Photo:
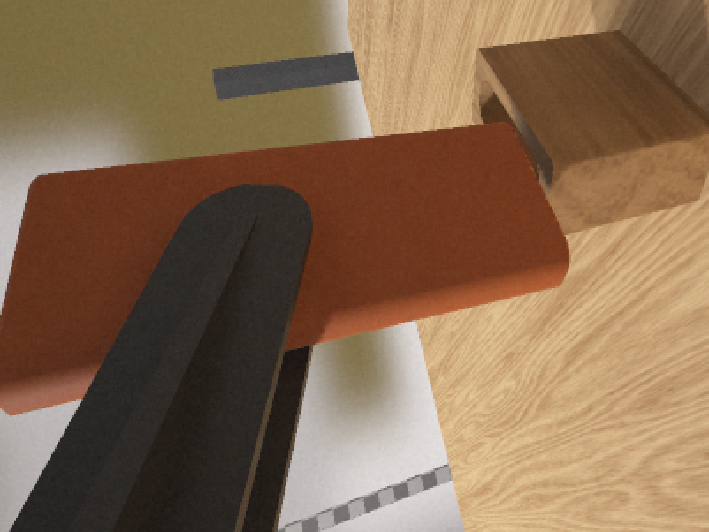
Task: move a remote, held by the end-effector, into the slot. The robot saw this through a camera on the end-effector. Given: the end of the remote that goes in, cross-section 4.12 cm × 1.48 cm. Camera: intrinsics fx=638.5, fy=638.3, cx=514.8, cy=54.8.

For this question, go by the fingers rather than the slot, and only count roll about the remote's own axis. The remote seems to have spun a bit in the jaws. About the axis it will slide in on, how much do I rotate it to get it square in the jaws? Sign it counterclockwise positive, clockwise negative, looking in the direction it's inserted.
9°

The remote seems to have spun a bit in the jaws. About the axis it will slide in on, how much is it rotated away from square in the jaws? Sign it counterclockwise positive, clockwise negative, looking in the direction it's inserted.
-9°

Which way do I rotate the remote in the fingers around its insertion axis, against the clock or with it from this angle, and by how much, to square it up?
Against the clock, 9°

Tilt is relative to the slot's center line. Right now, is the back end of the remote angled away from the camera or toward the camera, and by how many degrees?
Toward the camera, 3 degrees

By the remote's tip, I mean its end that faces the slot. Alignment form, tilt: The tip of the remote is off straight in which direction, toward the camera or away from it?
The tip is off straight by 3° away from the camera.

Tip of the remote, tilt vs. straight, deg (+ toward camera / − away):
-3°

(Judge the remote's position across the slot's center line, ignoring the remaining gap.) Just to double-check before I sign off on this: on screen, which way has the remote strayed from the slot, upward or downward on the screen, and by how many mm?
Downward, 15.5 mm

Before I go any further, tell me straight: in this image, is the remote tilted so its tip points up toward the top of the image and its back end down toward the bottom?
No

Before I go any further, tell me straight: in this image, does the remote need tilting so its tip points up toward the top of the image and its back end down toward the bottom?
Yes

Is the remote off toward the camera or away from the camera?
toward the camera

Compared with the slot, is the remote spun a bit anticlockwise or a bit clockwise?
clockwise
